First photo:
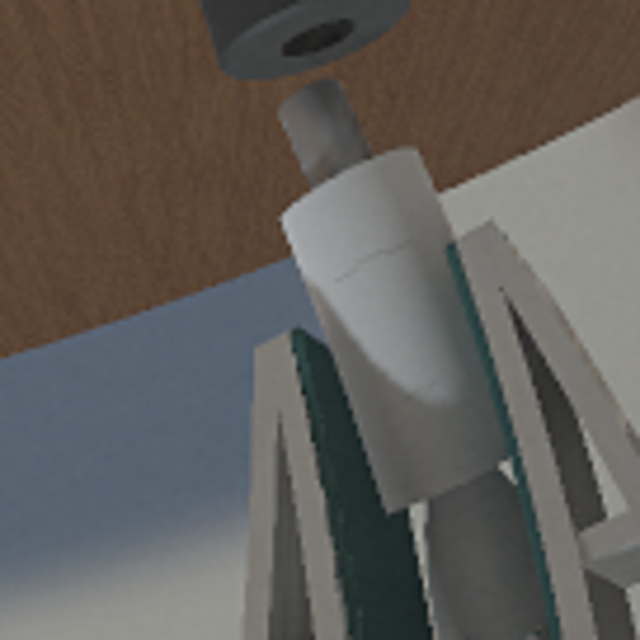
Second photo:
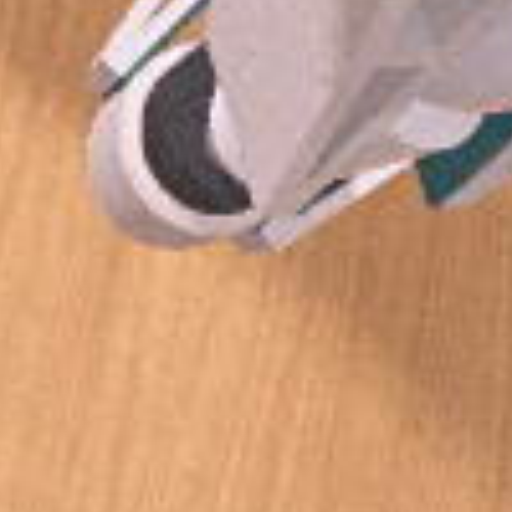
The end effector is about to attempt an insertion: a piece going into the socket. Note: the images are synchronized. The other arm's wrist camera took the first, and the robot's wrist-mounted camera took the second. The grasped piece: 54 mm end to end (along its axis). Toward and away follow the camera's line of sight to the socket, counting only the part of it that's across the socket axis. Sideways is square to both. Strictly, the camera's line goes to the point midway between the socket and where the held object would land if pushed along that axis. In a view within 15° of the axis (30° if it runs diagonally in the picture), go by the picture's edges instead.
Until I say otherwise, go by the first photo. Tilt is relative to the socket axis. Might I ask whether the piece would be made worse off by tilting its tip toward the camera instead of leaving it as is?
No
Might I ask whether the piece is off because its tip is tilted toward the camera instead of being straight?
No
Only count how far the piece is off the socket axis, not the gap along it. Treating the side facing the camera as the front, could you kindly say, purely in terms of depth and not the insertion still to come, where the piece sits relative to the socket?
Behind it
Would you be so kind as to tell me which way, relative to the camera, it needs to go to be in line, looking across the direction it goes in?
Toward the camera
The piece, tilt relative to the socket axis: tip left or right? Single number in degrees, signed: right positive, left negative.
-8
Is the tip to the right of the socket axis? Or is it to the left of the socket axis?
left
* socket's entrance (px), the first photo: (318, 38)
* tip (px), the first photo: (308, 95)
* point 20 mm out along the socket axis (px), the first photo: (402, 352)
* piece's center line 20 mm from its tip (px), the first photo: (428, 384)
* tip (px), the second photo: (230, 141)
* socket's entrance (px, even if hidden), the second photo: (245, 117)
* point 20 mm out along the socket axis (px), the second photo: (342, 59)
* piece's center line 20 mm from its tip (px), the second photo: (370, 86)
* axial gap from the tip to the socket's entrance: 2.6 mm
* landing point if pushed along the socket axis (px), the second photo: (220, 147)
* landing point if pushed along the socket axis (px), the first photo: (297, 59)
